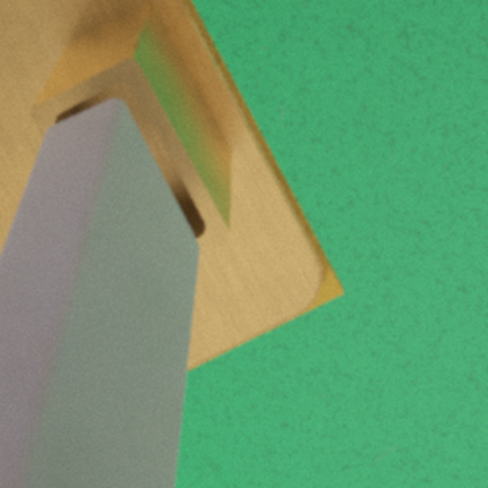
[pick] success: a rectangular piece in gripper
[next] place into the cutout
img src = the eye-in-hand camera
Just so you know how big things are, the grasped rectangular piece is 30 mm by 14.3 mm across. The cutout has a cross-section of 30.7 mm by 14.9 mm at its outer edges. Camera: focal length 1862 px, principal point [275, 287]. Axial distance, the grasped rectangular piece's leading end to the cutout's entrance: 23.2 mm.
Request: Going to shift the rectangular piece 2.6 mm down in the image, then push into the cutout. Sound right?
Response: Not yet. Tilt the rectangular piece's rear end 6° up in the image, pivoting on its tip. Then make that move, and slide it straight in.
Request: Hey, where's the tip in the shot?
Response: [123, 192]
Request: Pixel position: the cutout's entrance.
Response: [131, 175]
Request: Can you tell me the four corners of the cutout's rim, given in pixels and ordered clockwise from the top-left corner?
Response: [50, 117], [126, 78], [210, 231], [135, 269]
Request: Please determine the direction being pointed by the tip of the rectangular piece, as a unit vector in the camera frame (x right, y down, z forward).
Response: [0.00, -0.39, 0.92]
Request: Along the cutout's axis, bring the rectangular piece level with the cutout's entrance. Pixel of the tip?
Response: [131, 160]
